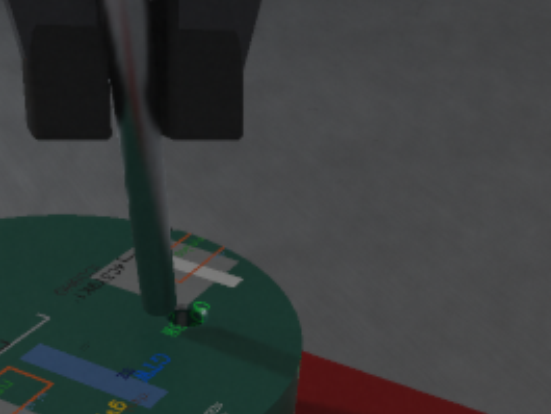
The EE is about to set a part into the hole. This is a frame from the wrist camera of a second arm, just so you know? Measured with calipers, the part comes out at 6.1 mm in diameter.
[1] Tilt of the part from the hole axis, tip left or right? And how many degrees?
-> right, 4°
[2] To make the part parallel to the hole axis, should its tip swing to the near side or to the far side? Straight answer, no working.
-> near side
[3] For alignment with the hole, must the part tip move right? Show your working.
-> Tip at (159, 302), hole at (186, 315)
Gap along the axis ≈ 3.7 mm
Pushed straight in, it lands at (159, 320)
Its miss has a component of 27.3 px left
Scale that way ≈ 5.65 px/mm
Offset = 27.3 / 5.65 = 4.8 mm
So: yes
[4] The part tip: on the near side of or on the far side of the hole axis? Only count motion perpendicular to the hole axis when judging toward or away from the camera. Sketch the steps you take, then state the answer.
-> Tip at (159, 302), hole at (186, 315)
Gap along the axis ≈ 3.7 mm
Pushed straight in, it lands at (159, 320)
Its miss has a component of 6.6 px to the near side
Scale that way ≈ 2.96 px/mm
Offset = 6.6 / 2.96 = 2.2 mm
So: near side
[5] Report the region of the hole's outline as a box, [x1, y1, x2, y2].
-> [168, 305, 204, 324]
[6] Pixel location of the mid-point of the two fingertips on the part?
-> (131, 134)
